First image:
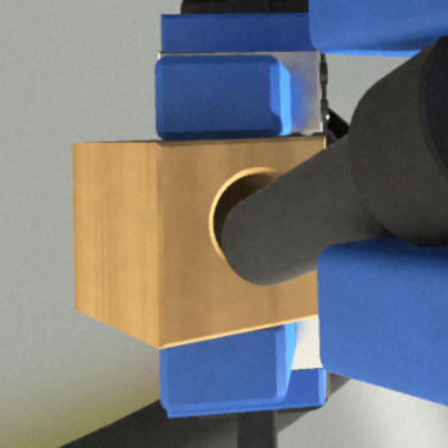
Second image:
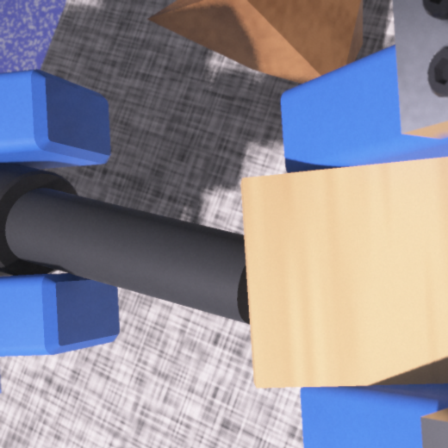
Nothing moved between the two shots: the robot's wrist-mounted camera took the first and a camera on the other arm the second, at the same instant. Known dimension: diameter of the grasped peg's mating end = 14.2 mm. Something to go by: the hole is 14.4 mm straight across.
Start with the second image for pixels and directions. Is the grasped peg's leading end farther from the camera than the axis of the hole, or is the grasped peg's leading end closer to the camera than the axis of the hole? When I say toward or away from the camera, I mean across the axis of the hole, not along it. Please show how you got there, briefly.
The second image: tip at (262,283), hole at (281,265)
The first image: tip at (266,239), hole at (259,219)
Let g be the gap along the axis, d the offset away from the second image's camera, and s the offset downward in the second image
s ≈ 2.7 mm
In the second image it looks 3.3 mm out along the axis: 0.91 g - 0.41 d + 0.01 s = 3.3
In the first image it looks 1.7 mm out along the axis: 0.46 g - 0.86 d + 0.2 s = 1.7
Solving: g = 3.9 mm, d = 0.8 mm
Answer: Farther
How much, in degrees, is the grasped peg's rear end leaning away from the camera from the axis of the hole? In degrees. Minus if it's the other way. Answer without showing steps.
5
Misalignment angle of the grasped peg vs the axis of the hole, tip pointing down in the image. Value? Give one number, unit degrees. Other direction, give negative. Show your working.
Tip at (262,283)
50 mm back along its center line: (32,223)
If it were straight, that would be at (9,299)
The difference has a component of 75.0 px up in the image
At about 5.4 px/mm, that's 75.0 / 5.4 = 13.9 mm
Its rear end leans asin(13.9 / 50) = 16° that way, so its tip points down in the image
Answer: 16
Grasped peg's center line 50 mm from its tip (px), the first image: (438,152)
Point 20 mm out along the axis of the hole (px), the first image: (326,228)
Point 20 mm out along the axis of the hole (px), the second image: (171,273)
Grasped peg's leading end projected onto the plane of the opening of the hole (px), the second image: (284,281)
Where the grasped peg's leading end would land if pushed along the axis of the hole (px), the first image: (254,237)
